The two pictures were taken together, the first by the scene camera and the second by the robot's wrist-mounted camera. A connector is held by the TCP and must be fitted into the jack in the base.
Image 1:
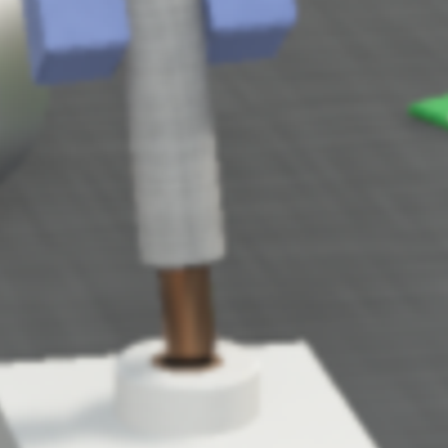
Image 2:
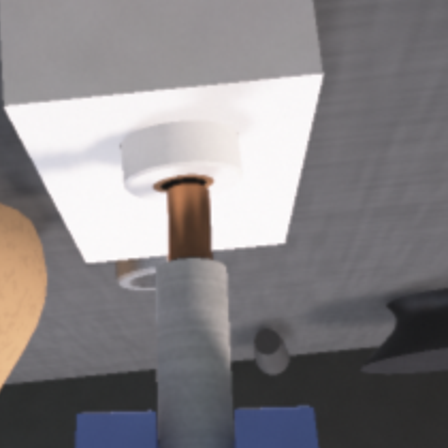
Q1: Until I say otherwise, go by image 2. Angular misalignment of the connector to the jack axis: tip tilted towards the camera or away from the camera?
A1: away
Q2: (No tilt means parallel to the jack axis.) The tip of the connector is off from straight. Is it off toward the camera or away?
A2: away
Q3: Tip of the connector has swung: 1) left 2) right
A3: 2
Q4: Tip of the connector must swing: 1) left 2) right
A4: 1
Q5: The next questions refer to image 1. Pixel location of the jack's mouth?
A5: (186, 361)
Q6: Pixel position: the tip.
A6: (191, 357)
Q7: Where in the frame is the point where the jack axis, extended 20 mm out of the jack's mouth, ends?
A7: (185, 178)
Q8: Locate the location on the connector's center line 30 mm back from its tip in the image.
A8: (166, 77)
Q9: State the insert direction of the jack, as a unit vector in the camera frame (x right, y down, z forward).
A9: [0.03, 0.95, 0.30]
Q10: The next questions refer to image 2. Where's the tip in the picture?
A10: (188, 186)
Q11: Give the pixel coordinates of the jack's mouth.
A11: (183, 184)
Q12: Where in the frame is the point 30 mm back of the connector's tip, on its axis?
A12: (195, 426)
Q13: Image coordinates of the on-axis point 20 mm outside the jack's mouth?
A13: (199, 342)
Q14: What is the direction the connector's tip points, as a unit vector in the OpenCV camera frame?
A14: [-0.02, -0.93, 0.36]
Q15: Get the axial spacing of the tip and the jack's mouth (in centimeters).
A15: 0.04 cm
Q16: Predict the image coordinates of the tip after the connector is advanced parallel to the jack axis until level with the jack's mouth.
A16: (187, 183)
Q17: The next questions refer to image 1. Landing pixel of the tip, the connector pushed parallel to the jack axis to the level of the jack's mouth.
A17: (191, 360)
